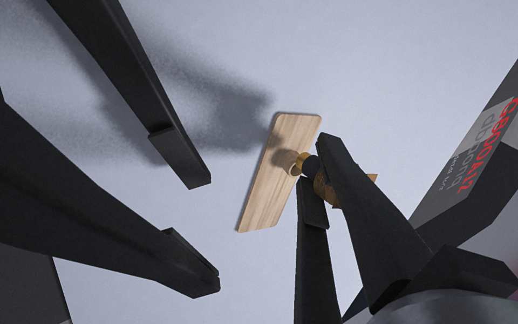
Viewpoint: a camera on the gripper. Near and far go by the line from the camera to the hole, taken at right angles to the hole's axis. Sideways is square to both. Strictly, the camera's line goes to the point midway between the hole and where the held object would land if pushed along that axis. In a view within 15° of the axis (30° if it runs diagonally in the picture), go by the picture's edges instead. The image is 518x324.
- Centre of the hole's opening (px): (298, 169)
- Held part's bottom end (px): (302, 160)
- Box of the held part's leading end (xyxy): [295, 152, 309, 168]
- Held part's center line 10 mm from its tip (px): (313, 167)
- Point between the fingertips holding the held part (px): (317, 163)
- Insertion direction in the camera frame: [-0.46, -0.57, 0.68]
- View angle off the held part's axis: 46°
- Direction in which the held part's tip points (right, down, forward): [-0.50, -0.39, 0.77]
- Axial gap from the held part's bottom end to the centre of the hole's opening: 4.1 mm
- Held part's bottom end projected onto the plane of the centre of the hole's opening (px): (298, 156)
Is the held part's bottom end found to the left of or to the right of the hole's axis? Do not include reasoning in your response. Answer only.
Right
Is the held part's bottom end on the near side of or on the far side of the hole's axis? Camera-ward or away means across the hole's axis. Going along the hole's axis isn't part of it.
Near side
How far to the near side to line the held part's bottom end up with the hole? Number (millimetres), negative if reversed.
-8.7
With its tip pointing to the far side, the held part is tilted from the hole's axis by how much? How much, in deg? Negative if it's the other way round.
7
